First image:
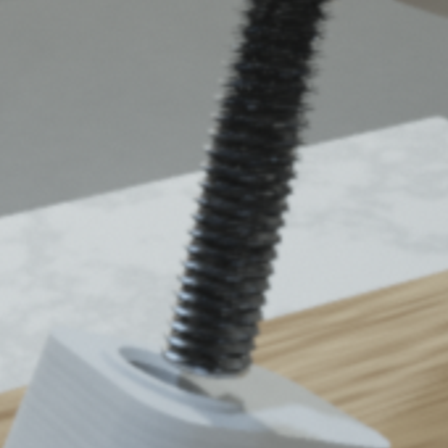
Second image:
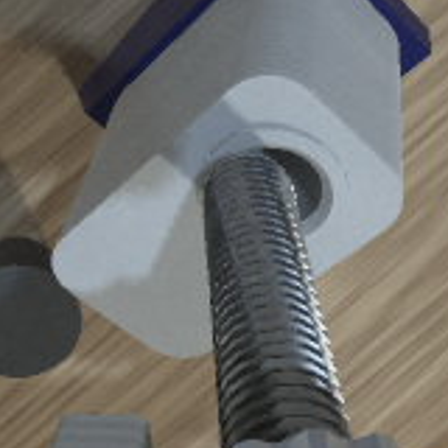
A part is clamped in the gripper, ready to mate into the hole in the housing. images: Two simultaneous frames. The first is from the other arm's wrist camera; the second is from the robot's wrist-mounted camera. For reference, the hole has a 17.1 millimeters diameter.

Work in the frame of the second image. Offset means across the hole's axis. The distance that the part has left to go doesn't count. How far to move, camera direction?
3 mm away from the camera.

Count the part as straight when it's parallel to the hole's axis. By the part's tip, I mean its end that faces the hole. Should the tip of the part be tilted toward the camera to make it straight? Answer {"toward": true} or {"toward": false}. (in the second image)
{"toward": true}

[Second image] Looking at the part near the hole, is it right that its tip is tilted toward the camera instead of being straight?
No

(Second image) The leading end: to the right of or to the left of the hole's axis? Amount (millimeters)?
Left, 5 mm

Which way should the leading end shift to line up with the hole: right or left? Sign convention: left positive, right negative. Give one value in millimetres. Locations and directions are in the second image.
-5

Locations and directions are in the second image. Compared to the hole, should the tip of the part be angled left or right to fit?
Right.

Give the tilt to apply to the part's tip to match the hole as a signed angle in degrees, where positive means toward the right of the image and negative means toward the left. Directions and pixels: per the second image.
+10°
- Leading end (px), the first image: (204, 363)
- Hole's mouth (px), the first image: (173, 372)
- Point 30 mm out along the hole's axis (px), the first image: (242, 212)
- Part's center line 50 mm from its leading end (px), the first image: (273, 63)
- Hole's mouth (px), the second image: (274, 195)
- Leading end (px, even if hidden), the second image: (247, 192)
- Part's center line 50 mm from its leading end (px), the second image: (276, 380)
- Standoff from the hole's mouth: 4 mm
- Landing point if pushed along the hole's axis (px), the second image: (250, 179)
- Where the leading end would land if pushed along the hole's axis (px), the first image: (195, 385)

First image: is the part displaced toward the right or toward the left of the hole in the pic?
toward the right

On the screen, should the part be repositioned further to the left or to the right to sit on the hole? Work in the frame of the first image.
It should be repositioned further to the left.

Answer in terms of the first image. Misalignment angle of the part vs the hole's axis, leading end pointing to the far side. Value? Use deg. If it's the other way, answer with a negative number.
7

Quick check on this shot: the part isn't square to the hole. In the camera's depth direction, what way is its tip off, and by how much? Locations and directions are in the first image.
Away from the camera, 7°
